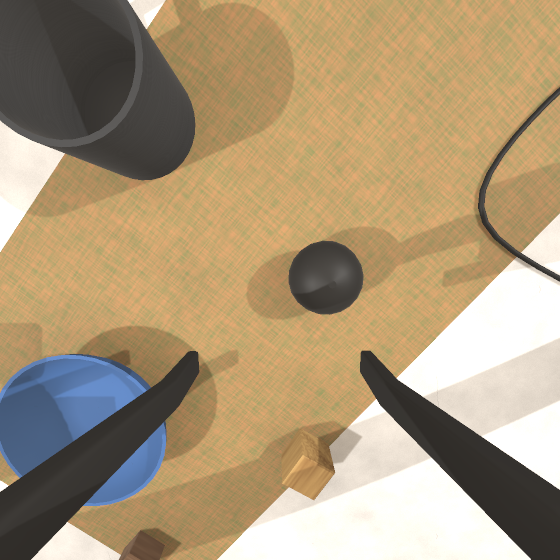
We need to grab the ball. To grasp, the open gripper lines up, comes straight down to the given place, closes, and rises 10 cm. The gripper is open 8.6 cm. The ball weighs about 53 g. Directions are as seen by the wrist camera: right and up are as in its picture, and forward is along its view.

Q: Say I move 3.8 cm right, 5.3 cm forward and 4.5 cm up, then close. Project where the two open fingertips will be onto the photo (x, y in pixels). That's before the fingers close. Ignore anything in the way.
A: [272, 279] and [388, 278]

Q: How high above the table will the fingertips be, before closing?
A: 3.2 cm

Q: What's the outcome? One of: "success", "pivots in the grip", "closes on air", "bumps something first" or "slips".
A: success
